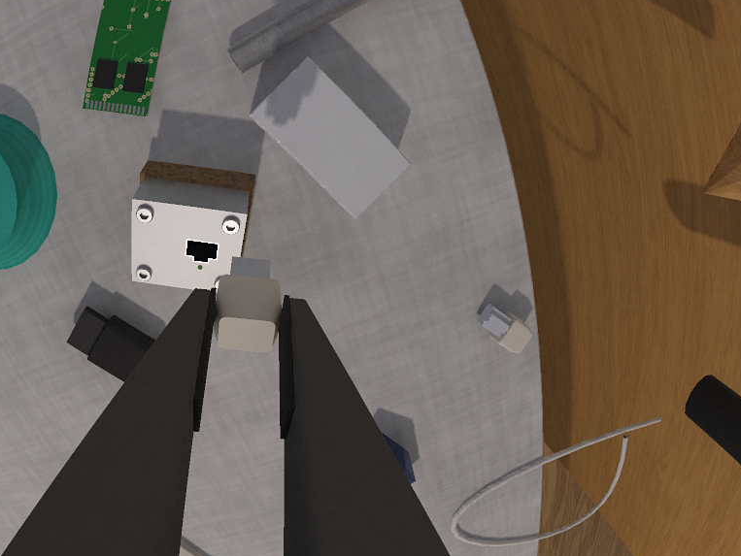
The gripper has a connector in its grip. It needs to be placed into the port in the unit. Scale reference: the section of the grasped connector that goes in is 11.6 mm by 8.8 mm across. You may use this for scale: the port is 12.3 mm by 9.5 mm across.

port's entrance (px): [201, 249]
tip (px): [250, 267]
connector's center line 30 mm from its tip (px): [246, 327]
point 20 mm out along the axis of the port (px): [195, 279]
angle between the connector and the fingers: 4 degrees
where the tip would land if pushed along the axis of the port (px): [253, 211]
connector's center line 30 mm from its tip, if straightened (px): [246, 333]
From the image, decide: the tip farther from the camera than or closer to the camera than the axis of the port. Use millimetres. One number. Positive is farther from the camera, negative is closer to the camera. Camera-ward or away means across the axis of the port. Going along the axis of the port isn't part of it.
-20.8
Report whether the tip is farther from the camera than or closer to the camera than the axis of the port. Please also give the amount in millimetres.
closer, 20.8 mm
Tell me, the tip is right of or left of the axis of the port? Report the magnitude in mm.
right, 17.5 mm
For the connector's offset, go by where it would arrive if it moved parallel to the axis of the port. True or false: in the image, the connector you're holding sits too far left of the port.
False
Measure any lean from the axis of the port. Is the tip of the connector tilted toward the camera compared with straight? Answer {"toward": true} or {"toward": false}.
{"toward": false}
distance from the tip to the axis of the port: 27.2 mm
